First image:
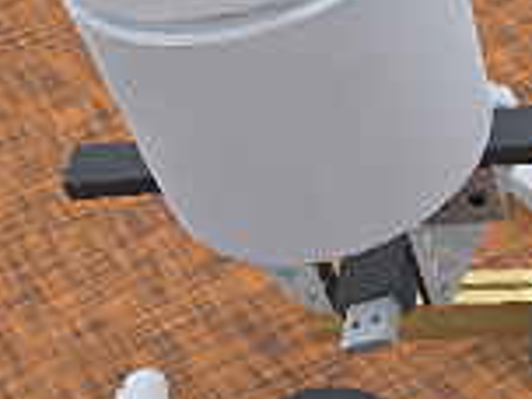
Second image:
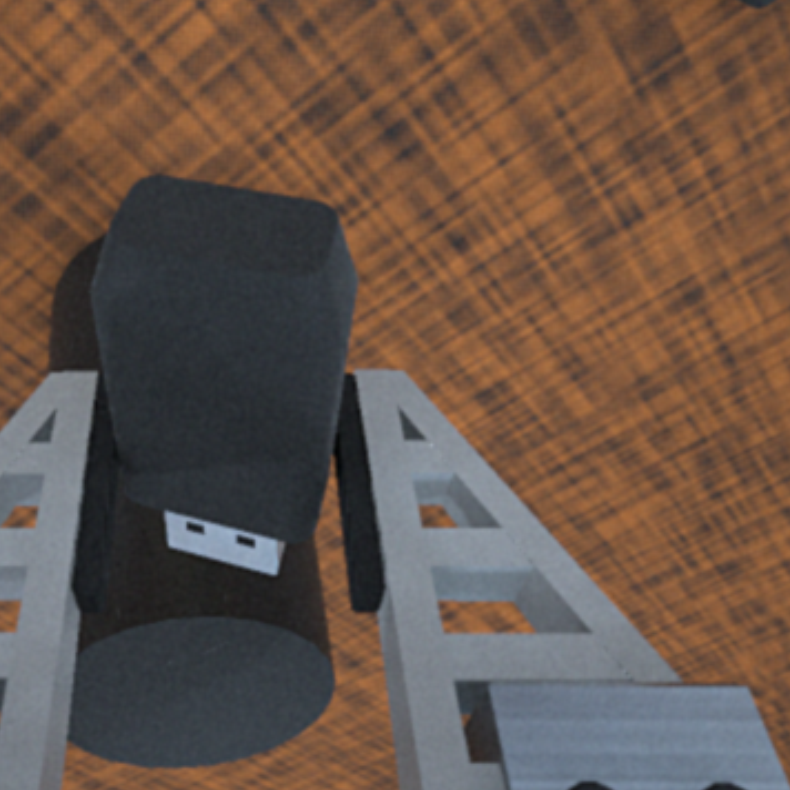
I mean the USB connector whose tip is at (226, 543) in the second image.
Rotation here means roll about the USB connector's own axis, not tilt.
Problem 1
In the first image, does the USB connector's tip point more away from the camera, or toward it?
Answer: toward

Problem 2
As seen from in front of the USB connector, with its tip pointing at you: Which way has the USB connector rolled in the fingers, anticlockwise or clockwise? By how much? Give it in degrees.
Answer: 16° anticlockwise
